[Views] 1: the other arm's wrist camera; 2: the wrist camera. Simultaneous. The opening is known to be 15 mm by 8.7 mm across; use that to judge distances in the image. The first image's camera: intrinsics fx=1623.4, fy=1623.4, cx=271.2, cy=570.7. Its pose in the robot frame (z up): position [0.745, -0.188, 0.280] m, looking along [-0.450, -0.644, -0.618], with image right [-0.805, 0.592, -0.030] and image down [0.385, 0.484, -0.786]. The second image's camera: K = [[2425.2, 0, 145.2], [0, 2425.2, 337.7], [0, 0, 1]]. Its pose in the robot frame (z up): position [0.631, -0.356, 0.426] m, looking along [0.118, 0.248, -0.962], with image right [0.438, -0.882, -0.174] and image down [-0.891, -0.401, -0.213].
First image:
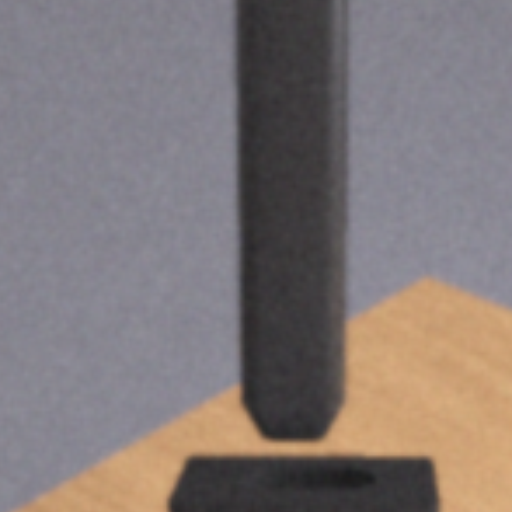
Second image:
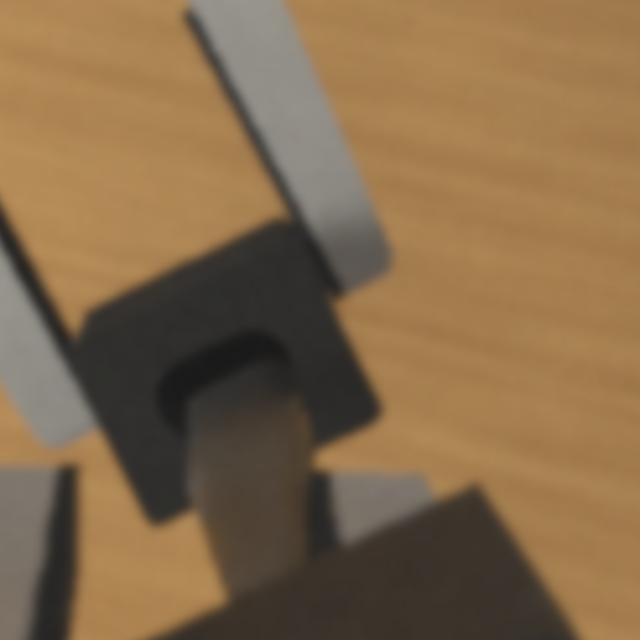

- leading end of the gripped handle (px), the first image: (293, 438)
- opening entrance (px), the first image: (306, 478)
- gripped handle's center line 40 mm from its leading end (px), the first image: (292, 46)
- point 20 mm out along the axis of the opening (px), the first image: (306, 290)
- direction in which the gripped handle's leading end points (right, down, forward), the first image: [0.01, 0.95, 0.30]
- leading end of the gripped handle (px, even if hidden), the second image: (242, 392)
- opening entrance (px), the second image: (224, 384)
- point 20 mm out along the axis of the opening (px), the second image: (226, 411)
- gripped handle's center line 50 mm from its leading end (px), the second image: (252, 472)
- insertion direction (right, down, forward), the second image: [0.02, -0.11, 0.99]
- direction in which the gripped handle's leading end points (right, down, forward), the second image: [0.02, -0.11, 0.99]
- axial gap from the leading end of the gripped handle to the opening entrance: 4.1 mm
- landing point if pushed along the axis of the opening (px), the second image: (241, 386)
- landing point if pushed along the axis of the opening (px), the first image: (293, 476)
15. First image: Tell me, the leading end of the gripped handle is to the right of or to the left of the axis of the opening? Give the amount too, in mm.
left, 1.5 mm
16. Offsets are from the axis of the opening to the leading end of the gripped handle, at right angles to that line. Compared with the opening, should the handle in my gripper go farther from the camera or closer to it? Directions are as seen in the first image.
It should go closer to the camera.
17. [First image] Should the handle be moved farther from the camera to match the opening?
No
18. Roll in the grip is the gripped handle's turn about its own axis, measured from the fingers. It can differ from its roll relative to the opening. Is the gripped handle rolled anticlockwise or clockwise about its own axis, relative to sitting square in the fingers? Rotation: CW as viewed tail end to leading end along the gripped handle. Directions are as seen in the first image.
anticlockwise
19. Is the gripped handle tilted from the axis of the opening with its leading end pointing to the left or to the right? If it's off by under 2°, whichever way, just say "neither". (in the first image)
neither
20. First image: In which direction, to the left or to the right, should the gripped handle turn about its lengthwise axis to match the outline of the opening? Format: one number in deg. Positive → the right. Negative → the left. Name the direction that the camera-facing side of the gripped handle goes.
0
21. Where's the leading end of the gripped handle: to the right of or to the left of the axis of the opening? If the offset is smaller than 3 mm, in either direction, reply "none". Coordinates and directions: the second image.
none
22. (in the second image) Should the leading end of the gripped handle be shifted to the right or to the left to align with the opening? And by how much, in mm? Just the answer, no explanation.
left, 1.8 mm
